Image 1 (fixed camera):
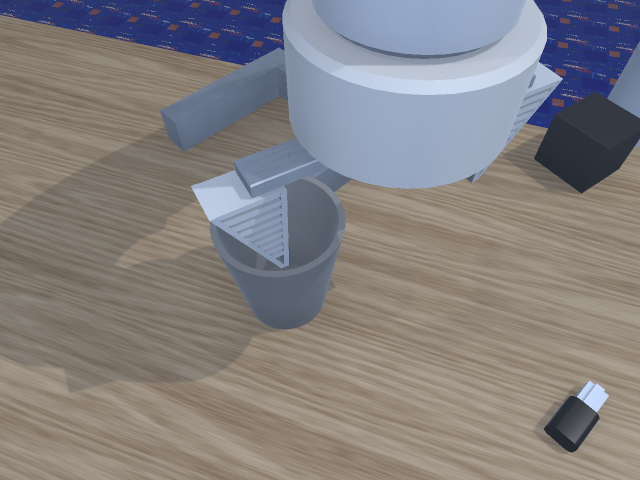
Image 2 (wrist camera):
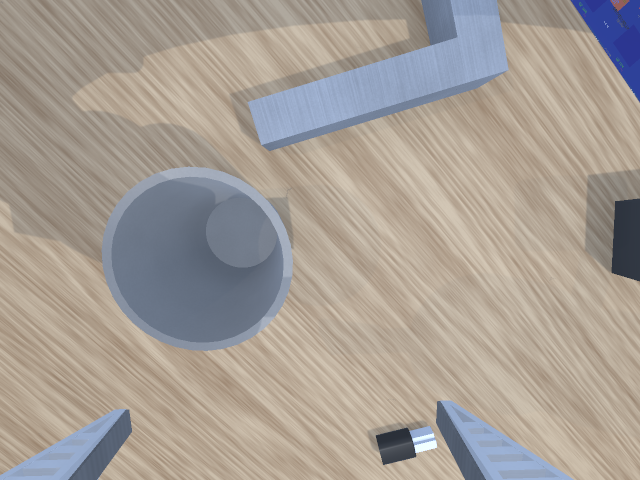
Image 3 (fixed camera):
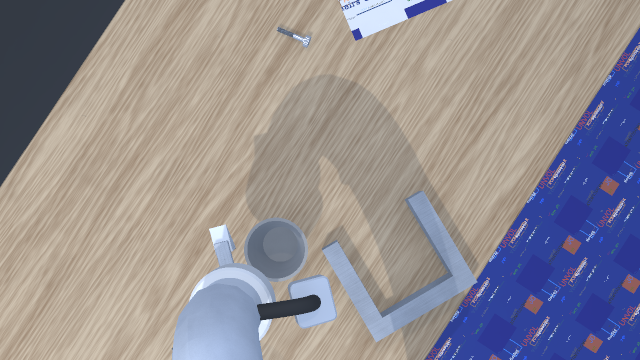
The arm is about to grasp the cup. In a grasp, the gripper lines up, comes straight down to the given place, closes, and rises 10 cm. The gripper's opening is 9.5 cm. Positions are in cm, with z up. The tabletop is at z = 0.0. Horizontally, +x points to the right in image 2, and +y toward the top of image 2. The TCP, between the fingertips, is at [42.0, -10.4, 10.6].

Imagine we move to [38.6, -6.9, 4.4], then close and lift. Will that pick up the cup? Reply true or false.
true

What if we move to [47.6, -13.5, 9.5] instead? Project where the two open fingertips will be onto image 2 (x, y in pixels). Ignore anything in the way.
[311, 470] and [568, 463]

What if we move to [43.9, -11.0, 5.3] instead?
[235, 350] and [432, 345]

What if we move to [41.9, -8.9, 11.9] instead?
[92, 406] and [456, 397]

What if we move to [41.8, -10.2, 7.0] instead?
[172, 353] and [399, 347]

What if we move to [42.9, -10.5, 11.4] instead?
[144, 446] and [476, 436]

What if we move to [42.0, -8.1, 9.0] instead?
[149, 327] and [422, 321]

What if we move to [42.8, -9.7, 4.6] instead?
[214, 318] and [405, 314]

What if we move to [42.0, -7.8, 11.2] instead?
[107, 353] and [451, 345]
